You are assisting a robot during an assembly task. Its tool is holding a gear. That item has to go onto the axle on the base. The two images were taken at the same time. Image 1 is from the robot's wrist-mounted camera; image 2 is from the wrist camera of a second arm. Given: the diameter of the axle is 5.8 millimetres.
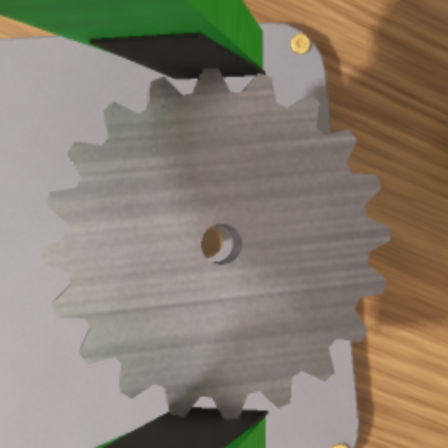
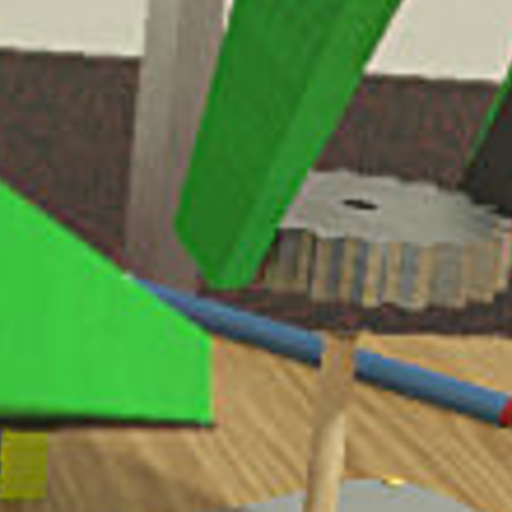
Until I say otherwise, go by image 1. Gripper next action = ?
It's lined up and straight, so guide it straight on.
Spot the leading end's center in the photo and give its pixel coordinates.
x=213, y=242
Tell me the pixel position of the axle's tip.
x=205, y=241
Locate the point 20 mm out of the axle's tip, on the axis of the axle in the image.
x=220, y=243
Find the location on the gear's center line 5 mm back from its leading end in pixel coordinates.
x=217, y=243
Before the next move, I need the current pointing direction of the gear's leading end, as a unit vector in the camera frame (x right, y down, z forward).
[-0.17, 0.00, 0.99]
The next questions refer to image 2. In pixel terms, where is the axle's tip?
x=342, y=333
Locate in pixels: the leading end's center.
x=351, y=263
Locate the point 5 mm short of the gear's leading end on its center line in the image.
x=355, y=234
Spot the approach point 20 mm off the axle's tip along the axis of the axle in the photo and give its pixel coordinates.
x=357, y=216
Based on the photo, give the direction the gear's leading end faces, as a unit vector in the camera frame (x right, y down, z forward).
[-0.11, 0.93, 0.34]
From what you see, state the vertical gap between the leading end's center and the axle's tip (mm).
12.0 mm
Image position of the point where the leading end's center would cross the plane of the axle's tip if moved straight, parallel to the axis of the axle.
x=342, y=333
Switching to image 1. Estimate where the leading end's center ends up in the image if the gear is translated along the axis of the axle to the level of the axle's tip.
x=205, y=241
